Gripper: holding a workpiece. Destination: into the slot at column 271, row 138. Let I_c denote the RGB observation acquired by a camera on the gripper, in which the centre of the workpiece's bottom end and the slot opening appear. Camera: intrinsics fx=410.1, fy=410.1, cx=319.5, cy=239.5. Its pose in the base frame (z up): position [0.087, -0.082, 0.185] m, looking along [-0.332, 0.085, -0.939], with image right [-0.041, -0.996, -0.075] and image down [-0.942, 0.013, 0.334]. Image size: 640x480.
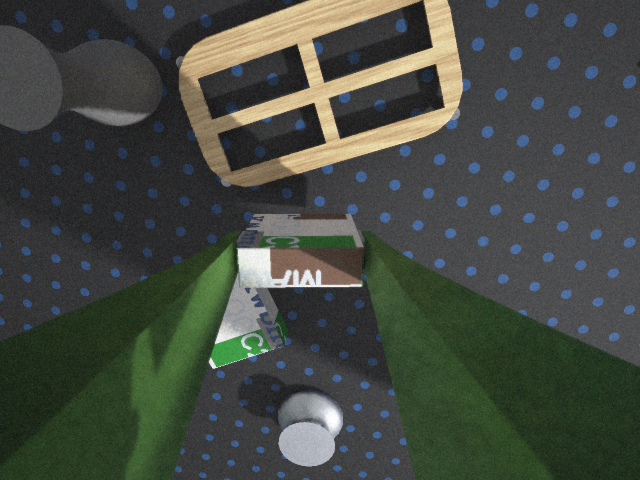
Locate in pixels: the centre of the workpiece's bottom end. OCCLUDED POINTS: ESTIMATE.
x=302, y=229
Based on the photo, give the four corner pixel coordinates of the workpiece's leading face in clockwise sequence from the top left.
x=255, y=214, x=349, y=214, x=348, y=243, x=256, y=243
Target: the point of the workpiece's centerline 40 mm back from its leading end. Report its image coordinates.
x=301, y=262
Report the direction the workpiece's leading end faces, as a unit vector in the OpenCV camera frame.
[-0.02, -0.30, 0.95]
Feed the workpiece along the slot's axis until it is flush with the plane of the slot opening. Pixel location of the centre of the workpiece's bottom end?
x=305, y=222
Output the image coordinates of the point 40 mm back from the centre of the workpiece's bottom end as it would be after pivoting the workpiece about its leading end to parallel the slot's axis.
x=289, y=266
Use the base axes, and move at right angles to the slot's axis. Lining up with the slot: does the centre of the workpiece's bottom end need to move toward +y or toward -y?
+y
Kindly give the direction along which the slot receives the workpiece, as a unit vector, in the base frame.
[0.00, 0.00, -1.00]
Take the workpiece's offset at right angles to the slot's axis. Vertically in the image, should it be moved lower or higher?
Higher
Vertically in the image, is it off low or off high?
Low
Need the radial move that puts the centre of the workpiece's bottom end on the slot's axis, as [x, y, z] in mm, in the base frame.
[37.2, 12.8, 0.0]
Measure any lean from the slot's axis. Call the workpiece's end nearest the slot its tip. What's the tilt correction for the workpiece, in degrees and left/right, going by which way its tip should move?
6° right
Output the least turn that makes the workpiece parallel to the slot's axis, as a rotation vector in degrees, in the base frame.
[-6, -2, 0]
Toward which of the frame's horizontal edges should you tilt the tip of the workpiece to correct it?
Toward the top edge
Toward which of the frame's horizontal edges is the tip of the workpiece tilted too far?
Toward the bottom edge
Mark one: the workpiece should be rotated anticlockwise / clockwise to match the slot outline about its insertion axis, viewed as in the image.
anticlockwise
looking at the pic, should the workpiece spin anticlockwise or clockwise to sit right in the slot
anticlockwise
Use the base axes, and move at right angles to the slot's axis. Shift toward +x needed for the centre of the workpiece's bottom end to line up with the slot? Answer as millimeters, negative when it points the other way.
+37.2
